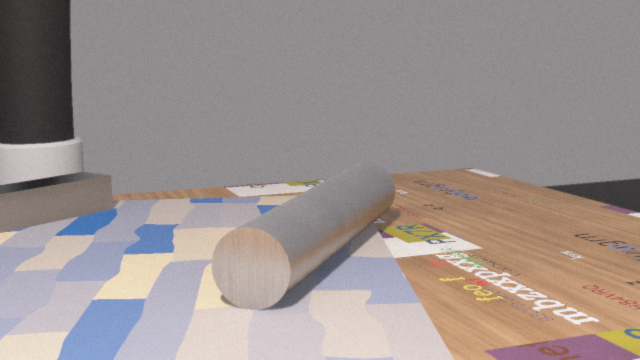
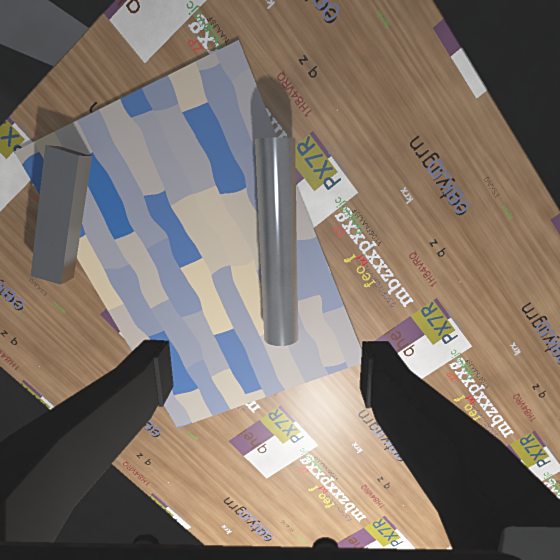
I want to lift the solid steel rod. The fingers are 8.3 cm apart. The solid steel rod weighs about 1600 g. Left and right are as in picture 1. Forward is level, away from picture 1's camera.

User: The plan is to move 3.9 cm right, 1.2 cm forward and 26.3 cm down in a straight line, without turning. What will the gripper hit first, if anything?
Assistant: The solid steel rod
